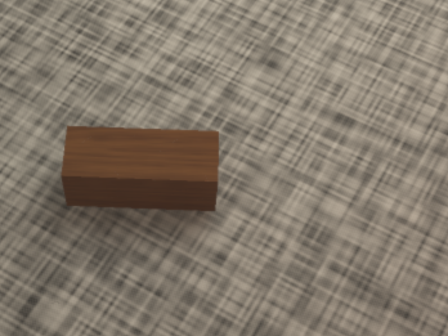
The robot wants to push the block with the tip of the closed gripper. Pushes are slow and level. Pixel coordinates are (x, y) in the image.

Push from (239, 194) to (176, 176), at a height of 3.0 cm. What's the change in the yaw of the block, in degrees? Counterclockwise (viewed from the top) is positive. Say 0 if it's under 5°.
0
